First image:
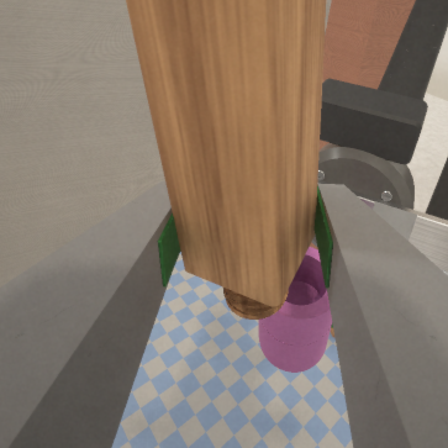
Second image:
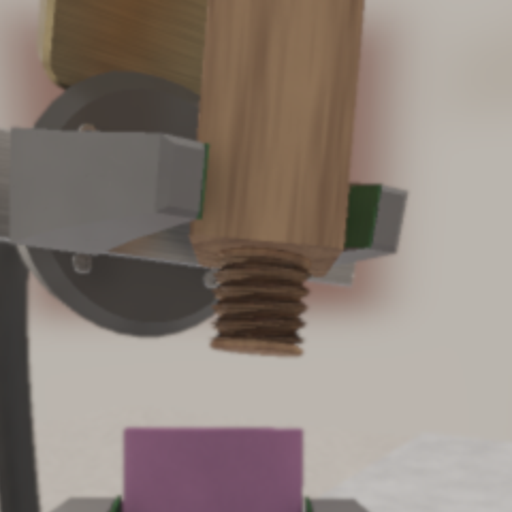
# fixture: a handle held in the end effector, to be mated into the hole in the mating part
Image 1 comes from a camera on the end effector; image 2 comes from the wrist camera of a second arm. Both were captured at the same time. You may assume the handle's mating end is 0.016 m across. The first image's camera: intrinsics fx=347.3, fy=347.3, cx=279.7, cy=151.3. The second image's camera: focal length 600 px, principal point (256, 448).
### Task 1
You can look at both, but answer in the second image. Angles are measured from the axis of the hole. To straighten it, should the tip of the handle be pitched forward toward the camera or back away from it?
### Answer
The tip should be pitched forward toward the camera.
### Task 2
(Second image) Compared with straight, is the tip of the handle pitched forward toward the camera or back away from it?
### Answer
The tip is pitched back away from the camera.
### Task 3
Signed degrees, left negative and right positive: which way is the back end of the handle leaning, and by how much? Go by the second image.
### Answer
+4°
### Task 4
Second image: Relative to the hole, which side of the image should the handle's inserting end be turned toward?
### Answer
Right
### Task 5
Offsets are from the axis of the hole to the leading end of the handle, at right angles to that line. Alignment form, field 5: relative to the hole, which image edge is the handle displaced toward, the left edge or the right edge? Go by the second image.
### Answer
Right edge
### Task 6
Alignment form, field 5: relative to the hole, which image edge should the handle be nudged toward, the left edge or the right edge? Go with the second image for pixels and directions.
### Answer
Left edge
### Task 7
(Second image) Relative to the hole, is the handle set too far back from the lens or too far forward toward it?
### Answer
Too far back from the lens, 15.7 mm.
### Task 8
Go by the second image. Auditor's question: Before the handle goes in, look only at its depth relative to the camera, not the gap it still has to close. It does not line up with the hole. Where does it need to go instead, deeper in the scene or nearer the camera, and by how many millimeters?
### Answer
Nearer the camera, 15.7 mm
